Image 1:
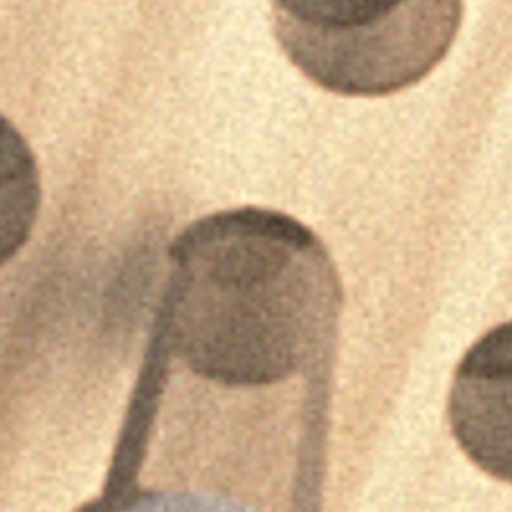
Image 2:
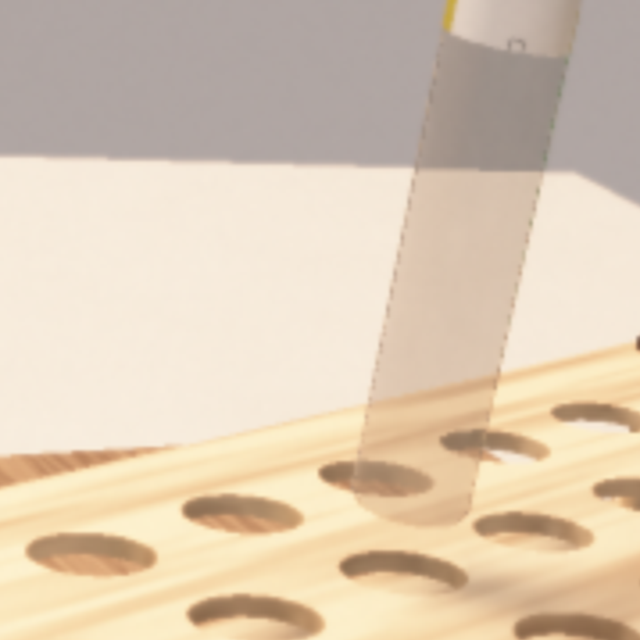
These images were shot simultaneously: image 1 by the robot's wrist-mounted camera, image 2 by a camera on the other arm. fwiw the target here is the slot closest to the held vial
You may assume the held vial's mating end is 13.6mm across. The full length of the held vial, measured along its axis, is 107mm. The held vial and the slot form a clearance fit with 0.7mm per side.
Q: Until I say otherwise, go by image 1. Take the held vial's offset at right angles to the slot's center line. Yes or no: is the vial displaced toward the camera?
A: Yes

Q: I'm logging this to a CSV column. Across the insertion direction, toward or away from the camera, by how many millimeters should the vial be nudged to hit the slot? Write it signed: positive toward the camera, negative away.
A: -1.0

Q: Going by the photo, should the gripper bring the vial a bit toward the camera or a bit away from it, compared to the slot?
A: A bit away from the camera, 1.0 mm.

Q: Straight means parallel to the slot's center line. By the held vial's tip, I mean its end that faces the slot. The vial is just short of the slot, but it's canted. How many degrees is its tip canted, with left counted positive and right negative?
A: -6°

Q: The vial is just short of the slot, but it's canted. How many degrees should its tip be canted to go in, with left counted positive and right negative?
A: +6°

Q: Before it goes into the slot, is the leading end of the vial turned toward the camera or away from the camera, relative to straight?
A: away

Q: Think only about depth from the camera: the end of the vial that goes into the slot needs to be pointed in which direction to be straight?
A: Toward the camera
